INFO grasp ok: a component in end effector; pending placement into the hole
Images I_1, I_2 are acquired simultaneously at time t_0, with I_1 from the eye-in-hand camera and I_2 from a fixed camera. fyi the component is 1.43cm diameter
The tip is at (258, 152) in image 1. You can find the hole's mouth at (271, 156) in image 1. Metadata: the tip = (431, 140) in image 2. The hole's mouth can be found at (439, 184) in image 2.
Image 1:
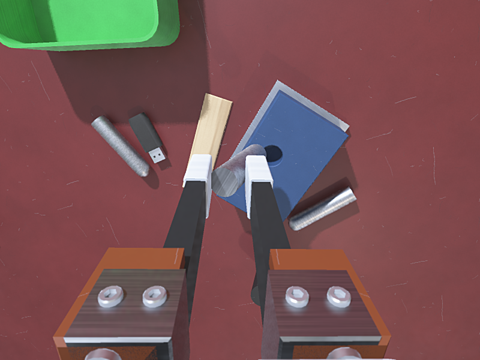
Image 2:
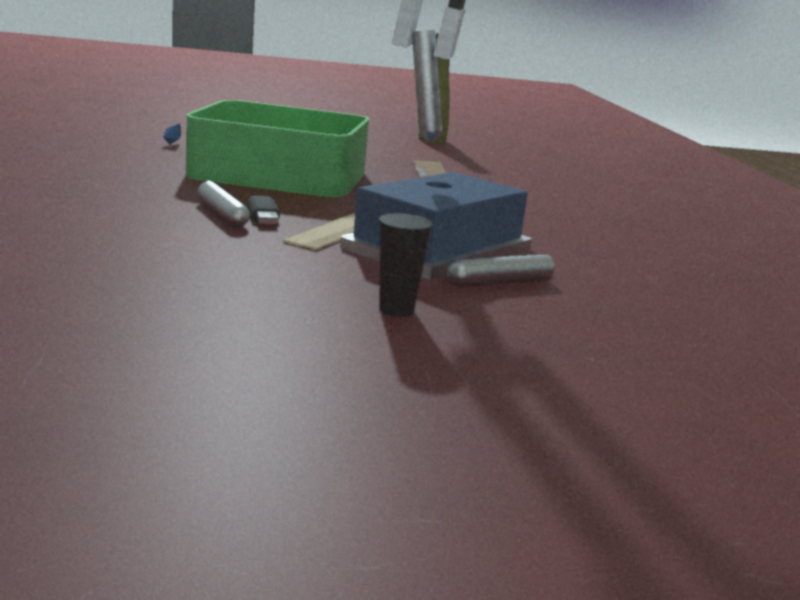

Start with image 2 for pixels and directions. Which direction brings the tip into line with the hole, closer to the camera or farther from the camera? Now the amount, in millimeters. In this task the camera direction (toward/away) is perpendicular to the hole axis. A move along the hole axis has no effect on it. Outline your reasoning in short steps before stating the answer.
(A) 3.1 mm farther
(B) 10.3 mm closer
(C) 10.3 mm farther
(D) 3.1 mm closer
Image 2: tip at (431, 140), hole at (439, 184)
Image 1: tip at (258, 152), hole at (271, 156)
Let g be the gap along the axis, d the offset away from image 2's camera, and s the offset to the right in image 2
s ≈ -8.0 mm
In image 2 it looks 26.6 mm out along the axis: 0.98 g + 0.22 d = 26.6
In image 1 it looks -1.6 mm out along the axis: 0.29 g - 0.95 d - 0.12 s = -1.6
Solving: g = 24.8 mm, d = 10.3 mm
Answer: B
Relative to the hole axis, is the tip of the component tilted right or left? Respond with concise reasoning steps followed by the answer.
Tip at (431, 140)
50 mm back along its center line: (425, 56)
If it were straight, that would be at (440, 56)
The difference has a component of 15.5 px left
At about 1.67 px/mm, that's 15.5 / 1.67 = 9.3 mm
Its rear end leans asin(9.3 / 50) = 11° that way, so its tip points right
Answer: Right
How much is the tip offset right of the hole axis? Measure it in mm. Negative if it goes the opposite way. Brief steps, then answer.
Tip at (431, 140), hole at (439, 184)
Gap along the axis ≈ 25.0 mm
Pushed straight in, it lands at (426, 179)
Its miss has a component of 12.9 px left
Scale that way ≈ 1.61 px/mm
Offset = 12.9 / 1.61 = 8.0 mm
Answer: -8.0
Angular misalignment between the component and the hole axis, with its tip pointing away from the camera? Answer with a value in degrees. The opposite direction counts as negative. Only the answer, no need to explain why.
-4
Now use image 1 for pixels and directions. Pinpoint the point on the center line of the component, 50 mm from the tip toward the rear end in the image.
(233, 173)
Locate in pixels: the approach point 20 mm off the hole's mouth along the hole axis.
(271, 164)
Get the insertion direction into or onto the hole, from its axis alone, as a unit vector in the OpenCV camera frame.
[0.12, -0.36, 0.92]
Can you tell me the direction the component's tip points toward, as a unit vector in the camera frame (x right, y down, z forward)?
[0.31, -0.30, 0.90]
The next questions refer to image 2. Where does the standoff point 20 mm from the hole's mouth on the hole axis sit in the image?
(442, 152)
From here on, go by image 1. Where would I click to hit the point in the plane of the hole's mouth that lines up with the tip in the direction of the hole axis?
(260, 143)
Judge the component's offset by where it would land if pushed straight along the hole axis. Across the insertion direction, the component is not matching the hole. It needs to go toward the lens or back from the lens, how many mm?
Back from the lens, 8.4 mm.
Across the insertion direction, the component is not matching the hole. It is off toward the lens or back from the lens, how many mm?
Toward the lens, 8.4 mm.
